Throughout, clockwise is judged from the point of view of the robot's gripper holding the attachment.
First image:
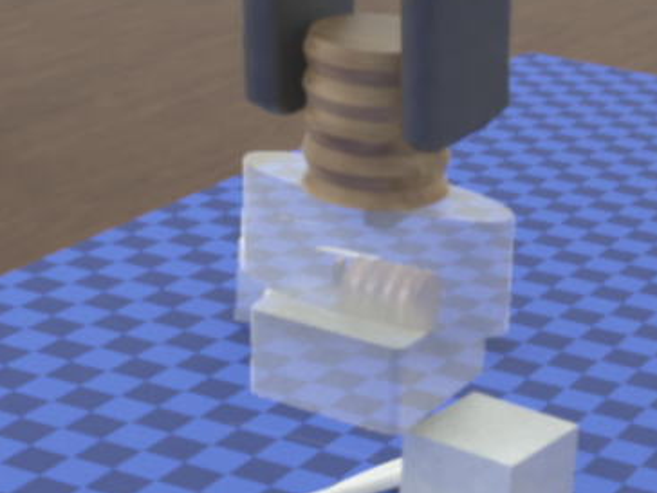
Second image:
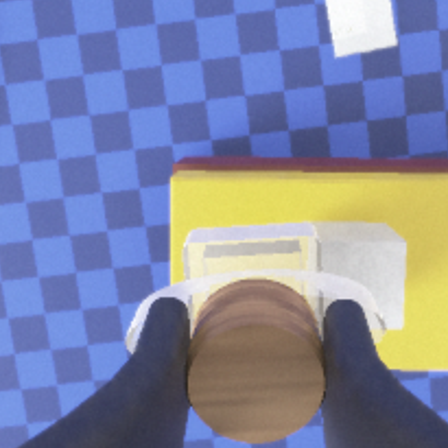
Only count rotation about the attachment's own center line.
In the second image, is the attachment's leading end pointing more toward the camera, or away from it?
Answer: away
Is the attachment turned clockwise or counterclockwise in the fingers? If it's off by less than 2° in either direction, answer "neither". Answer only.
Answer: counterclockwise
